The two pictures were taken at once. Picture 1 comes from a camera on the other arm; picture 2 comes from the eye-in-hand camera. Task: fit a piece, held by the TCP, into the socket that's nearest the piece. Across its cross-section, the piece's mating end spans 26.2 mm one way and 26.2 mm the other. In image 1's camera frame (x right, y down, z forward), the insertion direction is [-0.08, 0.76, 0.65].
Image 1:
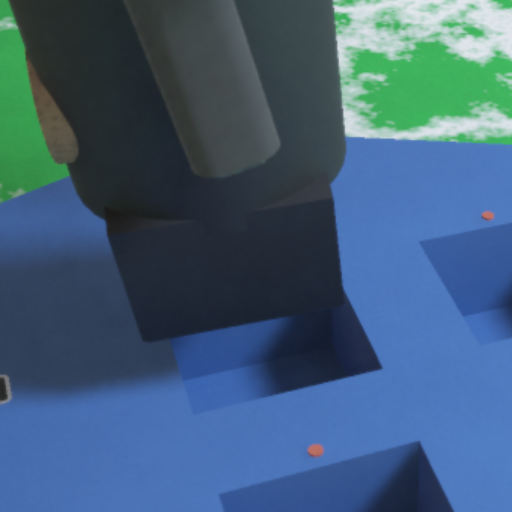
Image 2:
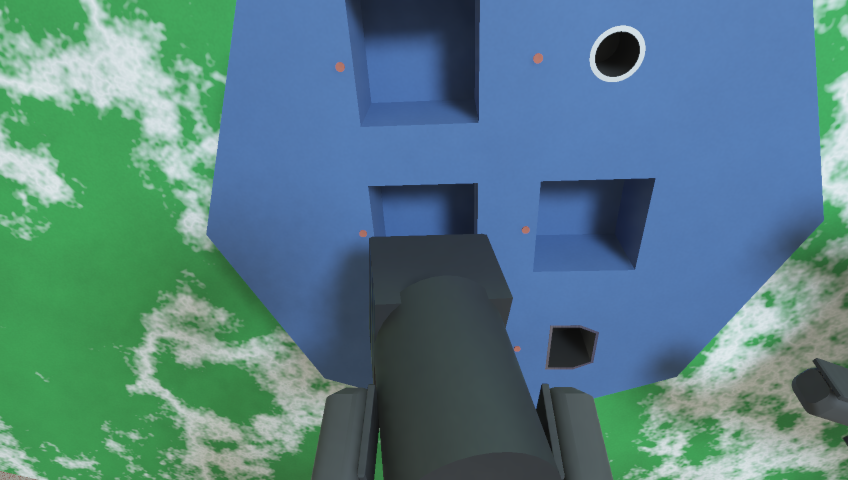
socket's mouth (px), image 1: [266, 330]
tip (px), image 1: [233, 255]
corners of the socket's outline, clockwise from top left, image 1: [155, 294], [329, 259], [383, 368], [193, 414]
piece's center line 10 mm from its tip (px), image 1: [222, 205]
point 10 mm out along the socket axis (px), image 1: [261, 278]
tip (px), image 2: [424, 277]
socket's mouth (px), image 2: [425, 231]
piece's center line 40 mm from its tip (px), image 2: [457, 430]
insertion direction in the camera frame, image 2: [0.04, -0.54, 0.84]
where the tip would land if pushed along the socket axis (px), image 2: [426, 243]
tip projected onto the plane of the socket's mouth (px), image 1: [242, 336]
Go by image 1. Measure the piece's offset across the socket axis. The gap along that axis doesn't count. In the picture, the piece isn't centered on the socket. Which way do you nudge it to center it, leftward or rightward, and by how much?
Rightward, 3.5 mm
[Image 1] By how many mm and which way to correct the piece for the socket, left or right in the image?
3.5 mm right
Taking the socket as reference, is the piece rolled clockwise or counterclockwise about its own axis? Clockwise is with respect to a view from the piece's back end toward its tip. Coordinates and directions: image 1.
clockwise
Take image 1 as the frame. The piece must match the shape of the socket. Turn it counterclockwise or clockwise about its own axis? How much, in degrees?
counterclockwise, 7°
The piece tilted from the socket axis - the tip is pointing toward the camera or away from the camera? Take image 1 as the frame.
away
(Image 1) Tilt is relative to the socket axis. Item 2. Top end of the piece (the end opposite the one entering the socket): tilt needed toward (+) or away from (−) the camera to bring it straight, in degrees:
-11°
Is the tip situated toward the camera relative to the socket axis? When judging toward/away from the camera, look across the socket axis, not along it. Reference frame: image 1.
yes
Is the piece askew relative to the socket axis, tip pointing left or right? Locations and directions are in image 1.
right
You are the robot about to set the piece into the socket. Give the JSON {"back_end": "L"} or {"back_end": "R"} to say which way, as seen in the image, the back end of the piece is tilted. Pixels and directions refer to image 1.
{"back_end": "L"}
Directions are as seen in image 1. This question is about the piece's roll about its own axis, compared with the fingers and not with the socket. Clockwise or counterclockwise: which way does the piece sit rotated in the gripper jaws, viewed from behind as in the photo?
Clockwise
